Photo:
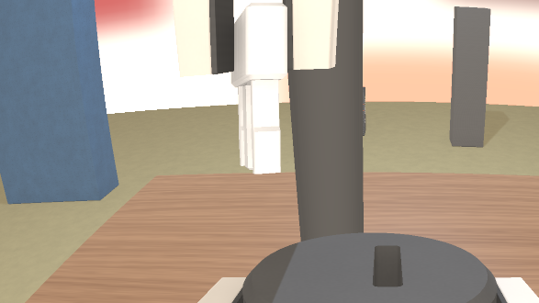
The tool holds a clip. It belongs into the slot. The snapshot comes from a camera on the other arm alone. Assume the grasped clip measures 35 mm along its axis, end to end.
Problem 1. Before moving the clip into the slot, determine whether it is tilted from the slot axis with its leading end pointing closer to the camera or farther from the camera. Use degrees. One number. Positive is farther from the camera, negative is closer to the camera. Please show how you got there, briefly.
If it were straight, the clip would be seen about 80° from end-on
It's seen about 84° from end-on
Its back end leans 84 - 80 = 4° farther from the camera, so its leading end points closer to the camera
=> -4

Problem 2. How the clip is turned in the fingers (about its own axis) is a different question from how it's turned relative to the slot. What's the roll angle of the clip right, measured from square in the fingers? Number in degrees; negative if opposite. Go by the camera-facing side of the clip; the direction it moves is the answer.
23

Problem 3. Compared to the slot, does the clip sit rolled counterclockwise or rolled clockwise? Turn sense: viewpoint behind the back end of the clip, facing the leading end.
counterclockwise

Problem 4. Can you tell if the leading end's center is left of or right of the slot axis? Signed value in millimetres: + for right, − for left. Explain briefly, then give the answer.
Leading end at [258, 168], slot at [387, 264]
Gap along the axis ≈ 23.3 mm
Pushed straight in, it lands at [265, 263]
Its miss has a component of 122.3 px left
Scale that way ≈ 4.19 px/mm
Offset = 122.3 / 4.19 = 29.2 mm
=> -29.2

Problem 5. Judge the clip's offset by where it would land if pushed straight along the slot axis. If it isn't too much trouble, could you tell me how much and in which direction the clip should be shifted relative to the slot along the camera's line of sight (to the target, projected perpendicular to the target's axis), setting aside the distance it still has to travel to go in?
3.7 mm toward the camera

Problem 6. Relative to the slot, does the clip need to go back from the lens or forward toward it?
Forward toward the lens, 3.7 mm.
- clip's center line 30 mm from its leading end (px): [256, 37]
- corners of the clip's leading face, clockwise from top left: [240, 165], [262, 163], [281, 172], [254, 174]
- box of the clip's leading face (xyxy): [240, 163, 281, 174]
